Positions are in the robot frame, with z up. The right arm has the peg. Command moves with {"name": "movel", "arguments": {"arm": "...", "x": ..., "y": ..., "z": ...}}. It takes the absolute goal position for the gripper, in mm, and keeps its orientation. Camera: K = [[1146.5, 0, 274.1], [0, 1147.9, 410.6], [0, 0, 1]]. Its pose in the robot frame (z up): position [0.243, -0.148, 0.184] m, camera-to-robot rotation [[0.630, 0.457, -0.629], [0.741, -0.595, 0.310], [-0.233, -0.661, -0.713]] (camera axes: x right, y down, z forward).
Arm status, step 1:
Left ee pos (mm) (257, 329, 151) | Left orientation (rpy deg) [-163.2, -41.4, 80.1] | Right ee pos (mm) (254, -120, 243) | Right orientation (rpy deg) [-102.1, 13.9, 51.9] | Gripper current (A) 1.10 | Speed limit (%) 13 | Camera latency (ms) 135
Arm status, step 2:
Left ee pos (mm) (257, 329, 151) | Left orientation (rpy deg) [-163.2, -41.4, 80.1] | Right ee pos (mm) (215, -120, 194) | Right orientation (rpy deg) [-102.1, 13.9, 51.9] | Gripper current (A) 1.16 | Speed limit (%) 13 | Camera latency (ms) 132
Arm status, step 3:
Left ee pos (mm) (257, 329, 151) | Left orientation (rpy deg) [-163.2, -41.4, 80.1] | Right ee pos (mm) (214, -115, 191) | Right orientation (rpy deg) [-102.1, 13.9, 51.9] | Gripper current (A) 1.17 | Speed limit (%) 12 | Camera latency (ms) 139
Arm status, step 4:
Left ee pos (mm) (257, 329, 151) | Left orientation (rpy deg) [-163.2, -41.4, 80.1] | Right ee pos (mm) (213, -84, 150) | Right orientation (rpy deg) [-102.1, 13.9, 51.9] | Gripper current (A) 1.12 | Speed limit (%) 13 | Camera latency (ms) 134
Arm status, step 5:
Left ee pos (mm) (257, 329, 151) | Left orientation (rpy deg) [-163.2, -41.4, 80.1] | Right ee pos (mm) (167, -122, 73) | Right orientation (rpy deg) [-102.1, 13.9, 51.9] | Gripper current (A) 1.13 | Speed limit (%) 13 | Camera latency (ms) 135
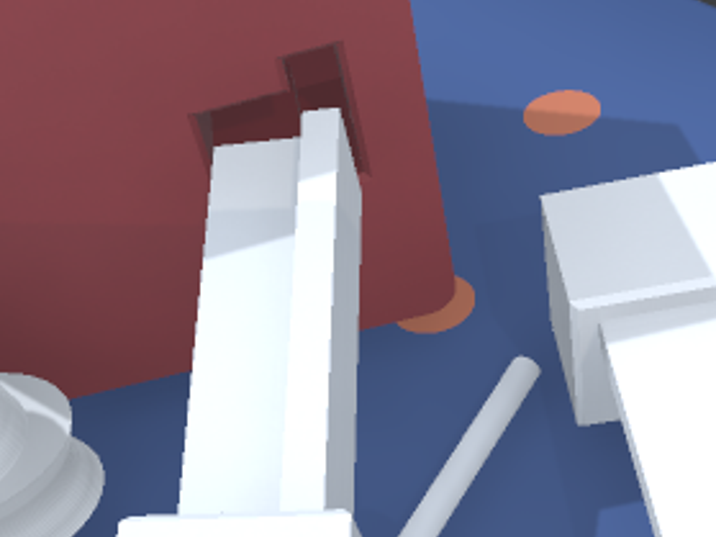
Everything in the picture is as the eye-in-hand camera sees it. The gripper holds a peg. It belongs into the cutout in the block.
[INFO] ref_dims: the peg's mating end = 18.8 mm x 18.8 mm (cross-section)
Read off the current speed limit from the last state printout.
13%
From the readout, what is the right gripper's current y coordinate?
-122 mm
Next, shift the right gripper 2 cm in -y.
{"name": "movel", "arguments": {"arm": "right", "x": 167, "y": -142, "z": 73}}
